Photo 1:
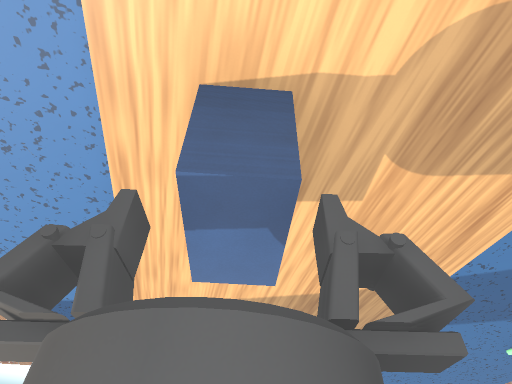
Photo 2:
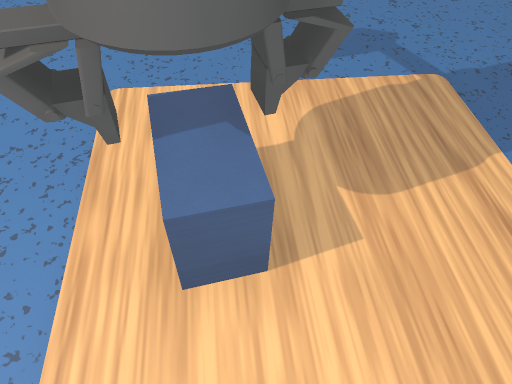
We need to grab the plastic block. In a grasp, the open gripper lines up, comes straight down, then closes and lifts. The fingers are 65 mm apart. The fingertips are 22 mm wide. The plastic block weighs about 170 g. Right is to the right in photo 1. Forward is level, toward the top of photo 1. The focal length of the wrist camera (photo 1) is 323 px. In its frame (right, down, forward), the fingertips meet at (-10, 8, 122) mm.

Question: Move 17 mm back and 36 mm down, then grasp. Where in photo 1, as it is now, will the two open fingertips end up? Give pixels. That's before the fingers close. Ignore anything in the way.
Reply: (170, 176) and (303, 179)

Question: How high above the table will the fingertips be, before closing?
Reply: 22 mm

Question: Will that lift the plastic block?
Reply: Yes
